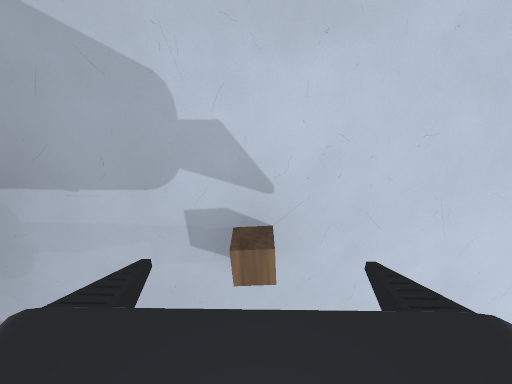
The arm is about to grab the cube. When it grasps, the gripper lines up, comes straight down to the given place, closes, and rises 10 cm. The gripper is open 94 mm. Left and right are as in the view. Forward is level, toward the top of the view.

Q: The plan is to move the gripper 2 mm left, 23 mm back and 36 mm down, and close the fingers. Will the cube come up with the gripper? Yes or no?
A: Yes

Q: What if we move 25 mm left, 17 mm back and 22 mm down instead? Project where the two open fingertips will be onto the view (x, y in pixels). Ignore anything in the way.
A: (126, 261) and (299, 263)

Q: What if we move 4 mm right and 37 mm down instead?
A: (181, 221) and (348, 222)

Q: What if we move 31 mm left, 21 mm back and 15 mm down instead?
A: (108, 277) and (288, 279)

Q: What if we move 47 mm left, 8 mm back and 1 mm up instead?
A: (50, 277) and (258, 279)

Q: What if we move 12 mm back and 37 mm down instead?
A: (177, 238) and (339, 240)
